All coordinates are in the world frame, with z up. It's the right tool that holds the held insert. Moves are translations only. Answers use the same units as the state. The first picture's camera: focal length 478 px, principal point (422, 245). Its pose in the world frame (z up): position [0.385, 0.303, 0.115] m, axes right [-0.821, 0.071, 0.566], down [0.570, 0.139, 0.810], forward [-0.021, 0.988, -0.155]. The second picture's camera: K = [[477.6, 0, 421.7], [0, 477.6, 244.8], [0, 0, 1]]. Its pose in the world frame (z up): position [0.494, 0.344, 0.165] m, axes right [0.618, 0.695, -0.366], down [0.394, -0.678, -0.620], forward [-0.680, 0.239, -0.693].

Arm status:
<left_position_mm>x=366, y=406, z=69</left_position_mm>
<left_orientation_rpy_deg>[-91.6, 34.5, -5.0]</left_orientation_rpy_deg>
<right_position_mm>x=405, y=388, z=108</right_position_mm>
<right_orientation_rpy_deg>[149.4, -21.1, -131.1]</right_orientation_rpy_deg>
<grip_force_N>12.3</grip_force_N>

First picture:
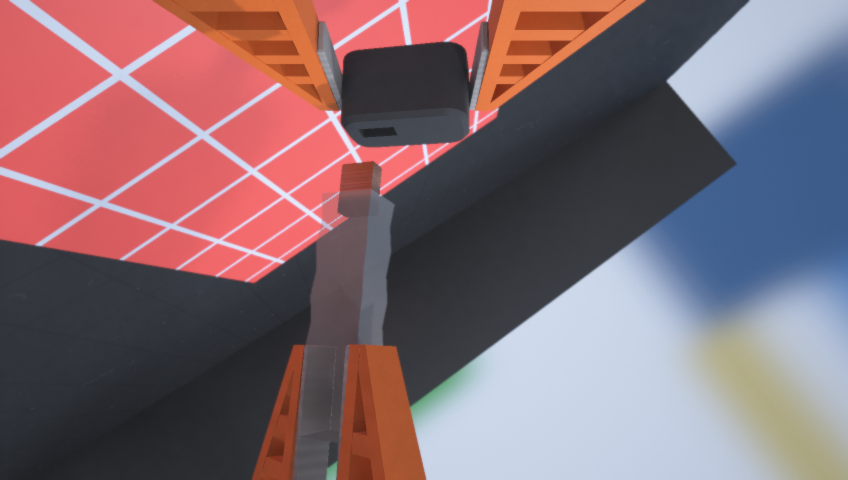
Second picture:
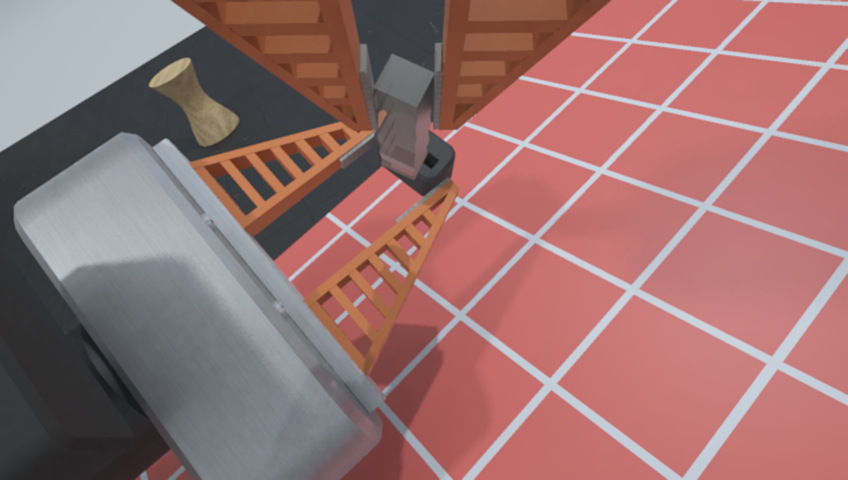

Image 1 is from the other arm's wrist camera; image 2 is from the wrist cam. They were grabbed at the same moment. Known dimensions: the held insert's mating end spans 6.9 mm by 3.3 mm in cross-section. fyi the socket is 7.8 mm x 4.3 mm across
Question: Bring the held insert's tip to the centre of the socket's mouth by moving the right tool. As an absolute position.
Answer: x=398, y=399, z=99

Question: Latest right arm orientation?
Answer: [149.4, -21.1, -131.1]
